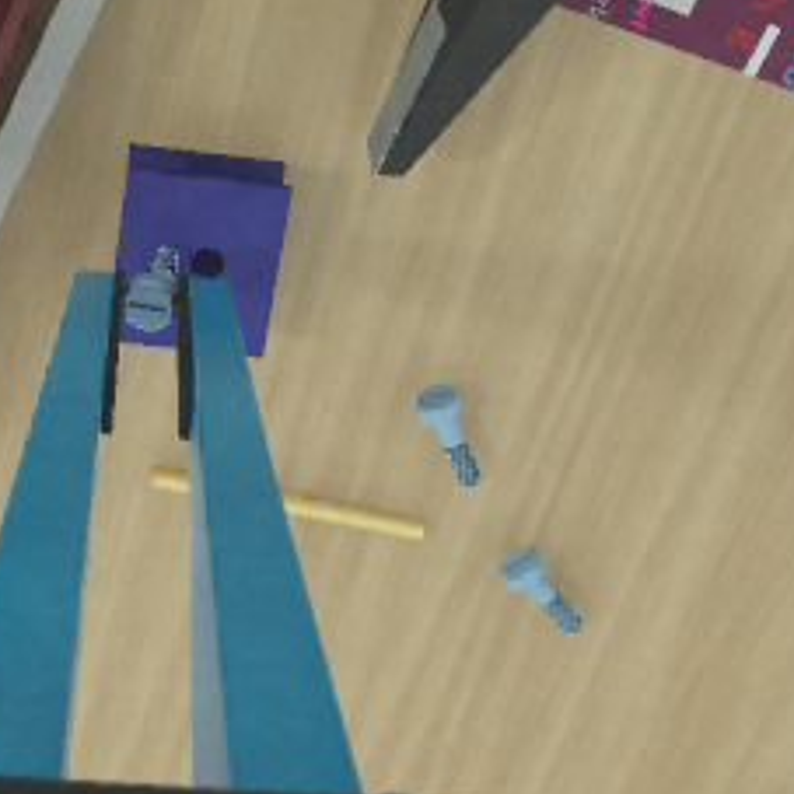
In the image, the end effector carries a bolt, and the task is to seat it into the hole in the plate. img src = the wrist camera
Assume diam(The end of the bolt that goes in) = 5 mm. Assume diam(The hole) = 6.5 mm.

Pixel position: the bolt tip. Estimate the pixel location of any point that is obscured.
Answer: x=166, y=258
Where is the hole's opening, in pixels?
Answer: x=206, y=264
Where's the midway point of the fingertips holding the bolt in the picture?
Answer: x=150, y=287
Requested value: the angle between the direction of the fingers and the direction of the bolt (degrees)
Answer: 9 degrees
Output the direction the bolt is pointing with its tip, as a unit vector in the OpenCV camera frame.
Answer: [0.14, -0.31, 0.94]
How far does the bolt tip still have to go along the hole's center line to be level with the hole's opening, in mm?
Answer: 0.5 mm
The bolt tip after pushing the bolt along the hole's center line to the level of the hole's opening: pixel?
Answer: x=166, y=257
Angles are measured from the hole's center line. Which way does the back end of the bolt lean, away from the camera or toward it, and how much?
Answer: Toward the camera, 3 degrees.
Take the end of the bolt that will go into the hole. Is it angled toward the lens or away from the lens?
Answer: Away from the lens
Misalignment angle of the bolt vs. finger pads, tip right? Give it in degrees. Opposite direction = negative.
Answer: +8
